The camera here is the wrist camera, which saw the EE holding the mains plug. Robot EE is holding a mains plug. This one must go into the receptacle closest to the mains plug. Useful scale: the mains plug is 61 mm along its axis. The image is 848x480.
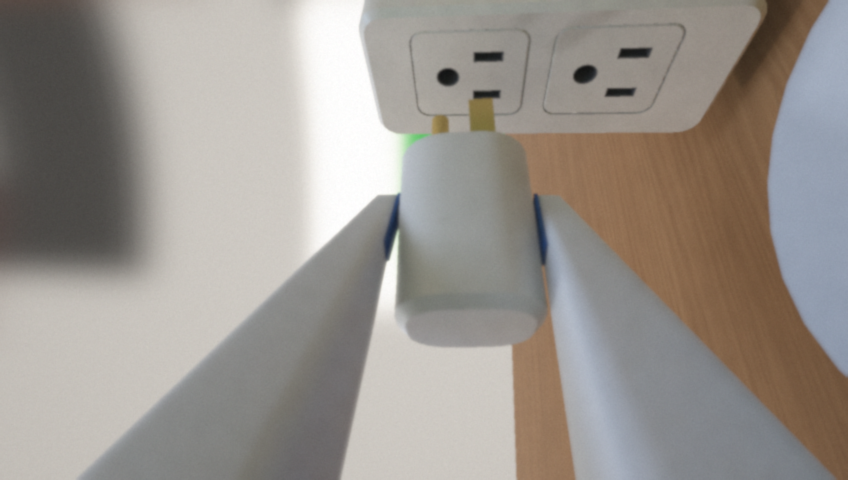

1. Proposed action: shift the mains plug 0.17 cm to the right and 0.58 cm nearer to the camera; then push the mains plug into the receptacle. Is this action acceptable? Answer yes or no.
No. Tilt the mains plug's back end 3° to the left, pivoting on its tip. Then make that move, and slide it straight in.

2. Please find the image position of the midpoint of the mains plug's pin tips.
(461, 118)

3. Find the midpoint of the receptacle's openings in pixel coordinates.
(469, 77)

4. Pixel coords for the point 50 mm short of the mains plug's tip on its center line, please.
(468, 281)

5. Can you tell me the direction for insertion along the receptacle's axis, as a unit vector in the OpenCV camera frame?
[0.07, -0.86, 0.51]

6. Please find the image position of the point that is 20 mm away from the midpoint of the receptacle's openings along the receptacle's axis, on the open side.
(467, 129)

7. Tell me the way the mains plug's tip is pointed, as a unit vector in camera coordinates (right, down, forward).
[0.01, -0.85, 0.52]

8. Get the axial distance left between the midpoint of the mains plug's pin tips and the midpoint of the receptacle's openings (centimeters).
1.03 cm

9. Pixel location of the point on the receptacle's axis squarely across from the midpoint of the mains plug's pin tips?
(468, 102)

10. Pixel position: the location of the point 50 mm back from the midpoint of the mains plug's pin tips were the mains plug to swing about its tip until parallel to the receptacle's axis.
(454, 281)

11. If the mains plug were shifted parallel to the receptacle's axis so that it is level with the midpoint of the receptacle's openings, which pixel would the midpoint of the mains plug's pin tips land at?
(462, 93)
